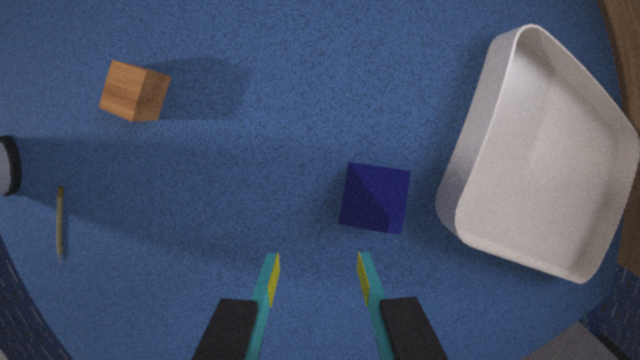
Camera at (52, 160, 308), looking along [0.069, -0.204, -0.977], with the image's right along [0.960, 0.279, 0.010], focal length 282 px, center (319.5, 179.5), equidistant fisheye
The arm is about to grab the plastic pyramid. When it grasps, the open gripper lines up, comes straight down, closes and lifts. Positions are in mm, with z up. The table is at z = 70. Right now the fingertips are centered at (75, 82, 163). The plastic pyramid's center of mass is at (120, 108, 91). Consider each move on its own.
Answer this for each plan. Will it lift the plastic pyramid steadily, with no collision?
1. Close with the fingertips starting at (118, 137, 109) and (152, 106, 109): No
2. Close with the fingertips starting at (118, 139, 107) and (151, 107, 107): No
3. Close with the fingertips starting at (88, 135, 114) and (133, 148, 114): No
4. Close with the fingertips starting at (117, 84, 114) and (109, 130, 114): Yes
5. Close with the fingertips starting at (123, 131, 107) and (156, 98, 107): No
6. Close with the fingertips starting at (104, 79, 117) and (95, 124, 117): No
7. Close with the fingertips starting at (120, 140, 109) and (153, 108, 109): No
